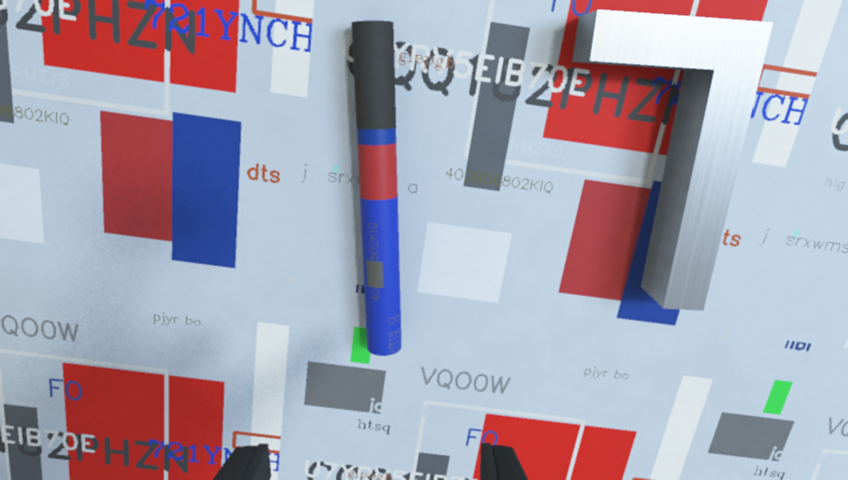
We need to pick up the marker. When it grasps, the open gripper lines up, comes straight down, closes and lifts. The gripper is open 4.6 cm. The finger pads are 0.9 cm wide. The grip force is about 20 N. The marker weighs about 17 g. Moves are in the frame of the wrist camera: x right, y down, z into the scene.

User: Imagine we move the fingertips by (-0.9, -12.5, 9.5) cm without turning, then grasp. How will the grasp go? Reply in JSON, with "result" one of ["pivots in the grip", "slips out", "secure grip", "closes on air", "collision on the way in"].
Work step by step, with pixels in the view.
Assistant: Open fingertips: (316, 43) and (433, 43)
Their height above the table: 0.6 cm
Way in: clear.
The fingers overlap it by 1.0 cm from their tips.
Width at the pads: 1.5 cm
Once gripped, the pads press on it head-on.
Weight: about 17 g
Center of mass: (379, 198), 6.2 cm horizontally from the middle of where it's gripped
The pads can hold that.
Answer: {"result": "secure grip"}

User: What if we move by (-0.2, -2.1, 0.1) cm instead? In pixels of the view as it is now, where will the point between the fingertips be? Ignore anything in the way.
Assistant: (367, 361)
